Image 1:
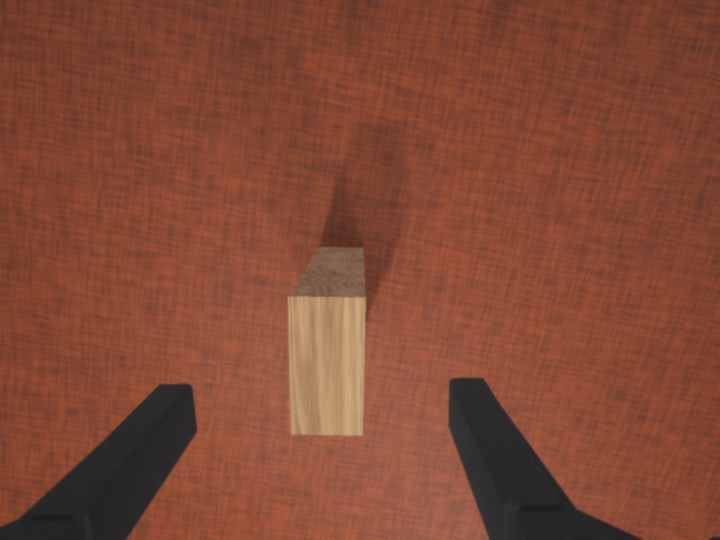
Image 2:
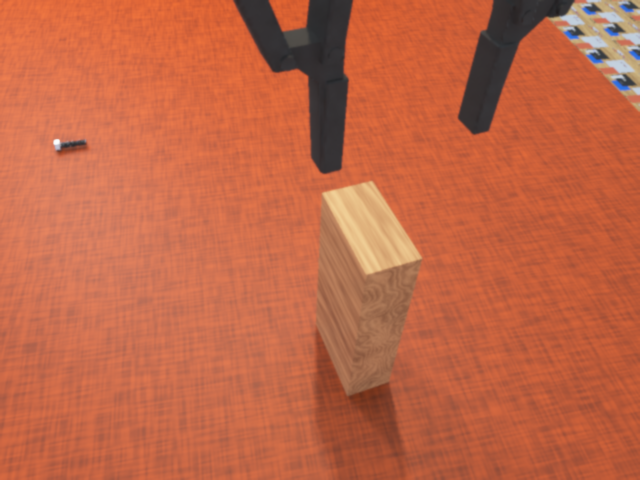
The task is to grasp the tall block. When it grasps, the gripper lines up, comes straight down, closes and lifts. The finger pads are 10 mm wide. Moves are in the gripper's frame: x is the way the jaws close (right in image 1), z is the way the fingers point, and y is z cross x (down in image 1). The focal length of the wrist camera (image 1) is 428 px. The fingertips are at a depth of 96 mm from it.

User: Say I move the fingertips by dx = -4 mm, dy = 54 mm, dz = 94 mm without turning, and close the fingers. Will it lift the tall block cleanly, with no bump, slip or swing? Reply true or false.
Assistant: true

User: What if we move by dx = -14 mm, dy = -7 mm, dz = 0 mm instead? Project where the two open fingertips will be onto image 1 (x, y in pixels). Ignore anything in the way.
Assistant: (131, 382) and (387, 377)

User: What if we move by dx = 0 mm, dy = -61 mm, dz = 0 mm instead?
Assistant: (163, 124) and (453, 117)
